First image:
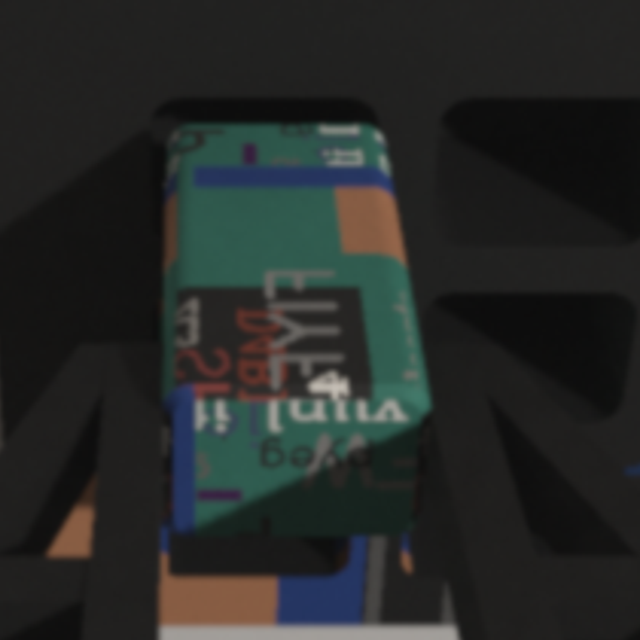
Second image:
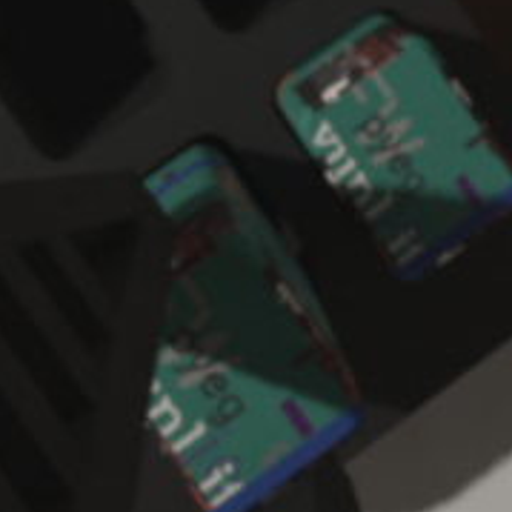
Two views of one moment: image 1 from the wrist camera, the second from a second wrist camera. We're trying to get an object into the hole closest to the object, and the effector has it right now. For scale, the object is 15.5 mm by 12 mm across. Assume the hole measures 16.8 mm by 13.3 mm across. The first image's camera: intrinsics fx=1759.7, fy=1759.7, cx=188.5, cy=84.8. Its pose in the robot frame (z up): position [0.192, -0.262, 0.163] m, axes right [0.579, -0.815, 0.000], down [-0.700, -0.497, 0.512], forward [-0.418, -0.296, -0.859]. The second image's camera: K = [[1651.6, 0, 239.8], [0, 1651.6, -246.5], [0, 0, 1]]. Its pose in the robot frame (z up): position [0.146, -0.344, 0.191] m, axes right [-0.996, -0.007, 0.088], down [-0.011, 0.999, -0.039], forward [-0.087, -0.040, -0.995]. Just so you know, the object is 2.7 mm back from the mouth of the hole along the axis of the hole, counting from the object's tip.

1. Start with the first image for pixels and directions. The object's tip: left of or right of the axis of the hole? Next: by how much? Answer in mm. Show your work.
Tip at (274, 189), hole at (262, 174)
Gap along the axis ≈ 2.7 mm
Pushed straight in, it lands at (272, 169)
Its miss has a component of 10.2 px right
Scale that way ≈ 13.49 px/mm
Offset = 10.2 / 13.49 = 0.8 mm
Final answer: 0.8 mm right
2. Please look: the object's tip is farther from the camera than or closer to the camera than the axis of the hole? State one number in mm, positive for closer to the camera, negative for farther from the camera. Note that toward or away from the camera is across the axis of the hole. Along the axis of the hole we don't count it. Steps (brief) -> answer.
The first image: tip at (274, 189), hole at (262, 174)
The second image: tip at (201, 257), hole at (208, 252)
Let g be the gap along the axis, d the offset away from the first image's camera, and s the offset to the right in the first image
s ≈ 0.8 mm
In the first image it looks 1.2 mm out along the axis: 0.56 g + 0.83 d = 1.2
In the second image it looks -0.7 mm across the axis (right is positive): 0.91 d - 0.42 s = -0.7
Solving: g = 2.7 mm, d = -0.4 mm
Final answer: +0.4
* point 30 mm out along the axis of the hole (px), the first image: (281, 453)
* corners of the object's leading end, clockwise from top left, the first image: (176, 127), (375, 127), (367, 249), (177, 249)
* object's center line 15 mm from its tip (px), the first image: (283, 318)
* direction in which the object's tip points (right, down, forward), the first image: [0.00, -0.51, 0.86]
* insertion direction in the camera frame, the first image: [0.00, -0.51, 0.86]
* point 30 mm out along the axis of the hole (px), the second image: (240, 375)
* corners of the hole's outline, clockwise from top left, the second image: (82, 217), (216, 121), (332, 287), (200, 385)
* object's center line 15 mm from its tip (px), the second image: (214, 312)
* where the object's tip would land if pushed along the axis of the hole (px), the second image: (199, 248)
